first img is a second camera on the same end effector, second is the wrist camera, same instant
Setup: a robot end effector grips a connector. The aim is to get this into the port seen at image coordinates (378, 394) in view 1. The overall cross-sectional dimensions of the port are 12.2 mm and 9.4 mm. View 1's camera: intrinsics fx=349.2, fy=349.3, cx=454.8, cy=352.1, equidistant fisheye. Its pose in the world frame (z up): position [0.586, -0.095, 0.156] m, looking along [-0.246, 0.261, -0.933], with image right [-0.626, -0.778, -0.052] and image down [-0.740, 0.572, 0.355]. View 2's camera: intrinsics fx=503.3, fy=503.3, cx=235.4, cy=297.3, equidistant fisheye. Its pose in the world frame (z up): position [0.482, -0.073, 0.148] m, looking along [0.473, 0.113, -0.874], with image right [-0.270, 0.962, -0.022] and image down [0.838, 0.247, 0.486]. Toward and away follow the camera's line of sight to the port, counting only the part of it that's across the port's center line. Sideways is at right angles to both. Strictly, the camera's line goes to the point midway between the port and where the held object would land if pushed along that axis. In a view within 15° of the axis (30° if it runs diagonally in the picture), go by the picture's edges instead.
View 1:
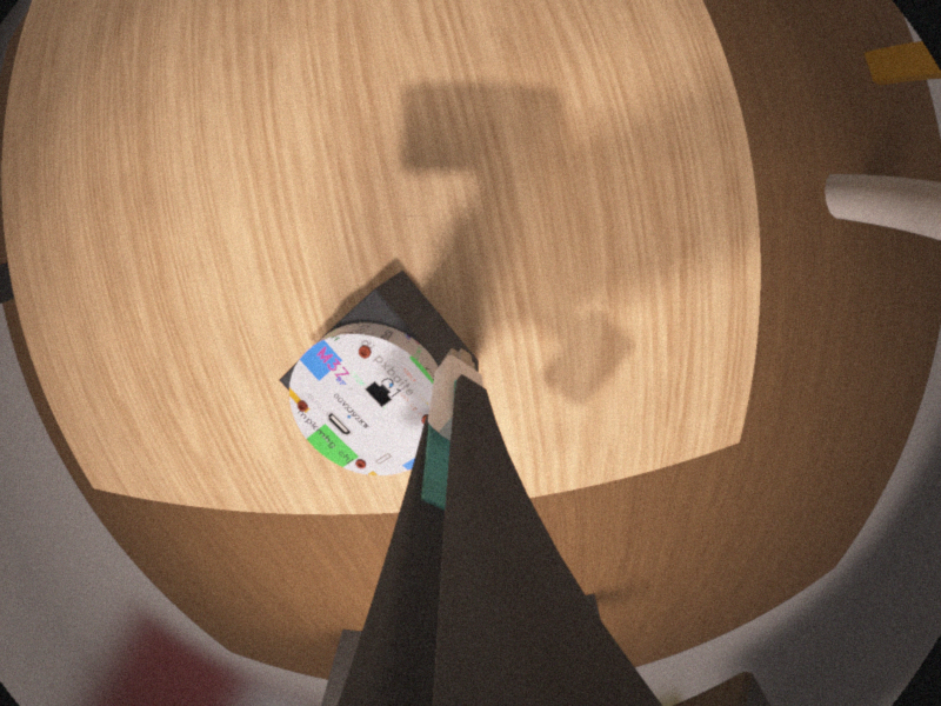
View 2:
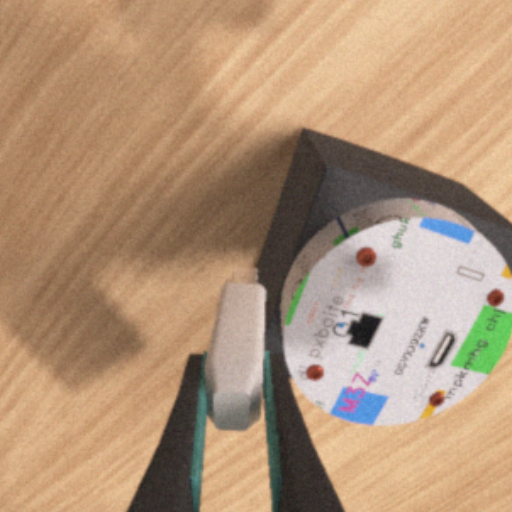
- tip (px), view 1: (458, 361)
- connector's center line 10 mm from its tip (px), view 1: (458, 370)
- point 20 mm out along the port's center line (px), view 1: (366, 416)
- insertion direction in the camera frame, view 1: [0.05, -0.35, 0.93]
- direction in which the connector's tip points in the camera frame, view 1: [0.00, -0.34, 0.94]
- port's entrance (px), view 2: (365, 331)
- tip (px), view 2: (245, 285)
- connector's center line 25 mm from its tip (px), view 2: (240, 331)
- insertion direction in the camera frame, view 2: [0.02, -0.49, 0.87]
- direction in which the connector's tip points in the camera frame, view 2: [0.06, -0.46, 0.89]
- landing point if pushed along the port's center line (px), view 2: (245, 275)
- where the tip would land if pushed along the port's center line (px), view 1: (459, 355)

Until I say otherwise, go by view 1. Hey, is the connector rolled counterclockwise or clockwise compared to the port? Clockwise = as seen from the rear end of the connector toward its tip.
counterclockwise

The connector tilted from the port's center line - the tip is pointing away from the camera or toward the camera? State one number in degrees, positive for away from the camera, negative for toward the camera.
2

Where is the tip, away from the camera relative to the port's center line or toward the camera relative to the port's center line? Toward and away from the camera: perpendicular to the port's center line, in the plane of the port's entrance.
toward

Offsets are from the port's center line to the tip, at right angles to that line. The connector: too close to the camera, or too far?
Too close

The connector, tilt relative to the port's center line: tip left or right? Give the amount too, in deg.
left, 2°

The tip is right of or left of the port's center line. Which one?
right

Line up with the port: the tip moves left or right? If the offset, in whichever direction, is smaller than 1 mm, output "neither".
left

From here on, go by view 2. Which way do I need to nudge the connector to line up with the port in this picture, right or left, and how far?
Right, 32.9 mm
